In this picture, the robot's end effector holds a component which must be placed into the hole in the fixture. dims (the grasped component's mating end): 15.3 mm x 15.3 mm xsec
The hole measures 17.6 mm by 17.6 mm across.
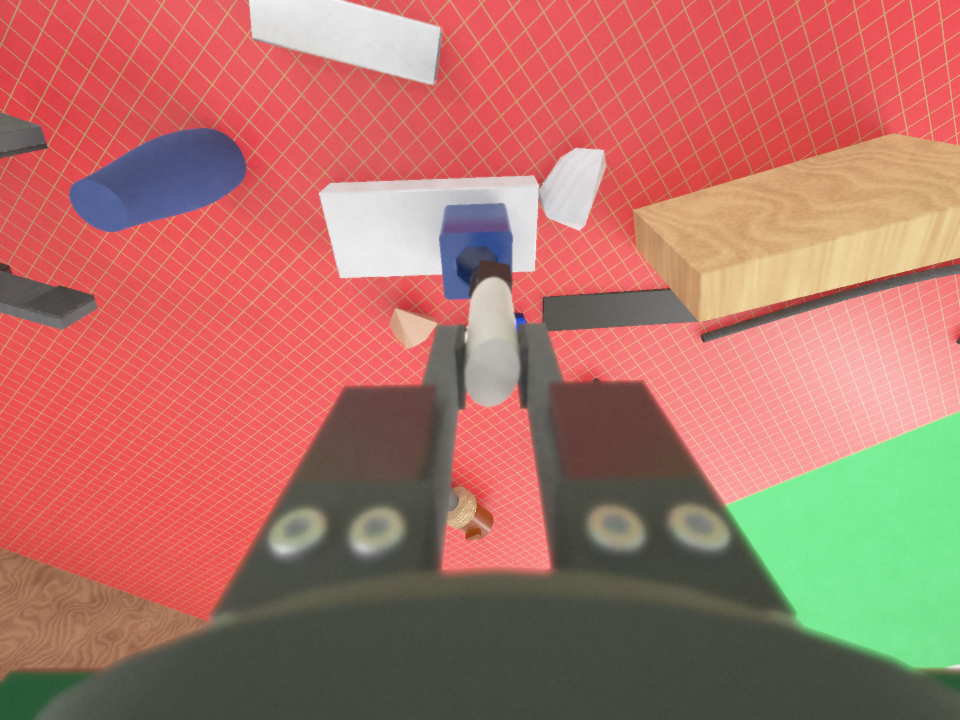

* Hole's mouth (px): (477, 267)
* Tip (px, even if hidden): (490, 280)
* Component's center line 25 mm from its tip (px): (490, 300)

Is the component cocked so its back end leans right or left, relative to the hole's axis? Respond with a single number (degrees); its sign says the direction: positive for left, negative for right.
1.2
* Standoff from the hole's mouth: 14.2 mm

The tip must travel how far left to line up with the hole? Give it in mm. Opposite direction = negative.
5.1

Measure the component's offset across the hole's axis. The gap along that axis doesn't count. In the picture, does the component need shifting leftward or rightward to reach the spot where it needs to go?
It needs shifting leftward.
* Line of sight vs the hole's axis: 23.4°
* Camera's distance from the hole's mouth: 18.3 cm

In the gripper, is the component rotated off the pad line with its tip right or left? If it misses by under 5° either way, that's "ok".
ok

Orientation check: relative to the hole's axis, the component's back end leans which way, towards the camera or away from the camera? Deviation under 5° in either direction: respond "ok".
Towards
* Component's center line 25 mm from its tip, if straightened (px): (492, 310)
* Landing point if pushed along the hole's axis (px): (489, 265)
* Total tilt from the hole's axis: 8.8°
